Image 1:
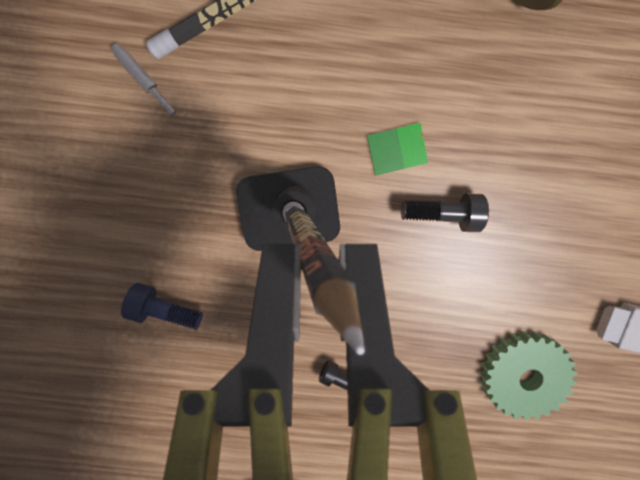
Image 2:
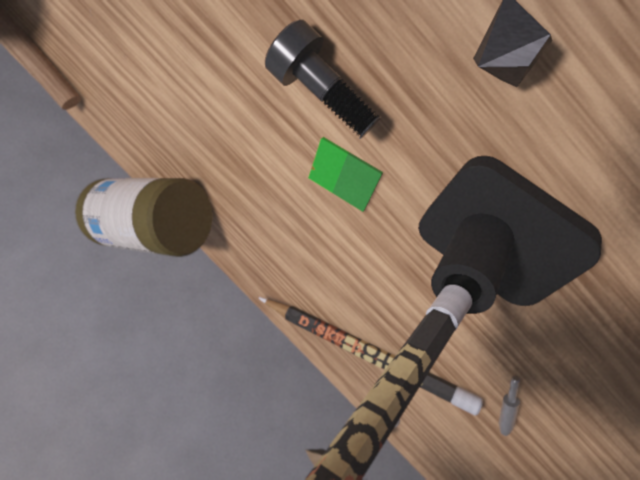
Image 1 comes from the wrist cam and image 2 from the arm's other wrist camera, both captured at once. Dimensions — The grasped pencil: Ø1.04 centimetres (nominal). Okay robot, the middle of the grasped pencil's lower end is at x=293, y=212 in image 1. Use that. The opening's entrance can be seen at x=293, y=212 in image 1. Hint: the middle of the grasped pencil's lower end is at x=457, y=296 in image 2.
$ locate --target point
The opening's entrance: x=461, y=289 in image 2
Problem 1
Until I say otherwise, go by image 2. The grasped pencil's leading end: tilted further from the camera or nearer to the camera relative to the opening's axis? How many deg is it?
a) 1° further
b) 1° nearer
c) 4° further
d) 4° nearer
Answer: c
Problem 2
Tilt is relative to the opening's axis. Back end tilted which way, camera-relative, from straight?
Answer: Toward the camera.
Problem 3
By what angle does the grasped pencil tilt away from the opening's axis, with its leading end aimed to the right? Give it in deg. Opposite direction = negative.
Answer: 7
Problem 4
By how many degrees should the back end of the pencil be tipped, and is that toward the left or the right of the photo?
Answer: 7°, toward the right.
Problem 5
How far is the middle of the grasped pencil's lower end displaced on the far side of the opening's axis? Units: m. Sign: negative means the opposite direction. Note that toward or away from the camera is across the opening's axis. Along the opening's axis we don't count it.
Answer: 0.0007
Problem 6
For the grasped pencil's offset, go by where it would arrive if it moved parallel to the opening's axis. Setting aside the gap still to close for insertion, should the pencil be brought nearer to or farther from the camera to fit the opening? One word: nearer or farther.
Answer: nearer
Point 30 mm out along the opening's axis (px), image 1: x=289, y=222
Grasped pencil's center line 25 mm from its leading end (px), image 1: x=297, y=220
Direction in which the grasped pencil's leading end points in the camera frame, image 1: [-0.13, -0.21, 0.97]
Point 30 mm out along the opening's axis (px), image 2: x=434, y=354
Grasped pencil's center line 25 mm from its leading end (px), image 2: x=426, y=342
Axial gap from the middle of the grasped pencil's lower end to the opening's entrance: 0.0031 m
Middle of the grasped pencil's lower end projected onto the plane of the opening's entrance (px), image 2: x=460, y=290
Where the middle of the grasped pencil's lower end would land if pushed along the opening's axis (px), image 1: x=293, y=211
